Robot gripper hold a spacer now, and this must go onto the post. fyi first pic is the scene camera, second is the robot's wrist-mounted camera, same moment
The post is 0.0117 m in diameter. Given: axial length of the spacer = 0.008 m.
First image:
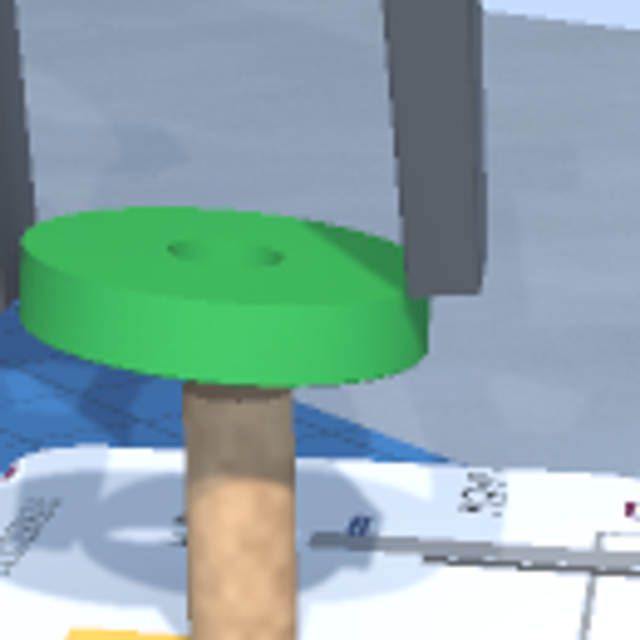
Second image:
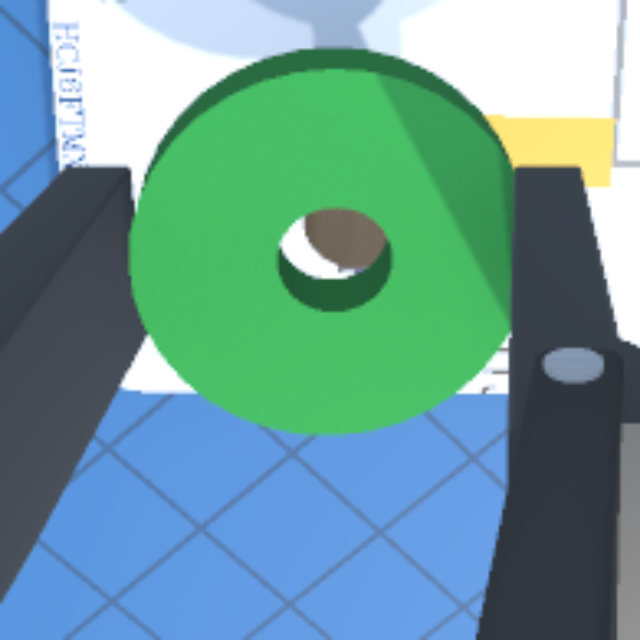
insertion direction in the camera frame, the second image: [-0.07, -0.33, 0.94]
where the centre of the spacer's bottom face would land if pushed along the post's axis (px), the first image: (221, 383)
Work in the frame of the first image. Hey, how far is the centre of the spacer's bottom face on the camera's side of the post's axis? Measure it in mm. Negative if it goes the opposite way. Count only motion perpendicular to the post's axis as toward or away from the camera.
-1.9
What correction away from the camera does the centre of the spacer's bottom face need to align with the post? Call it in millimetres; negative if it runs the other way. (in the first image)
-1.9
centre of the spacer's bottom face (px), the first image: (220, 330)
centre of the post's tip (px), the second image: (353, 222)
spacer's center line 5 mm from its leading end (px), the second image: (334, 247)
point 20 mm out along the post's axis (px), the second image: (343, 297)
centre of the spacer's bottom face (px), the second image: (333, 229)
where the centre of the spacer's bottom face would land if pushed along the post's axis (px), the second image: (336, 209)
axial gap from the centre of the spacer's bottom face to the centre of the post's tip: 5.8 mm
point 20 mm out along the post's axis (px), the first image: (233, 204)
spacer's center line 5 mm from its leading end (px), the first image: (223, 284)
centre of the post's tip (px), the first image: (237, 387)
